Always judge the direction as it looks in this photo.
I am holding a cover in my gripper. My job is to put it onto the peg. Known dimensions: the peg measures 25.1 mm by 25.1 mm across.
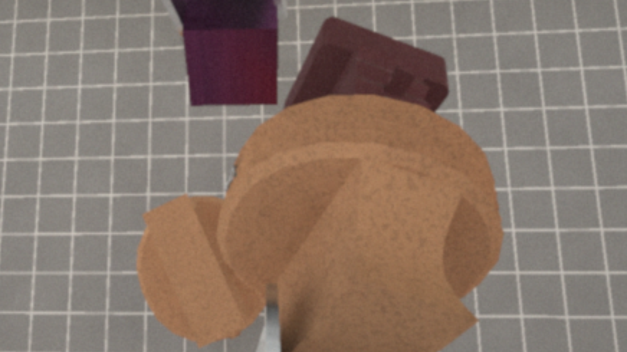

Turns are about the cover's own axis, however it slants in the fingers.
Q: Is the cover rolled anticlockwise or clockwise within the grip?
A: clockwise
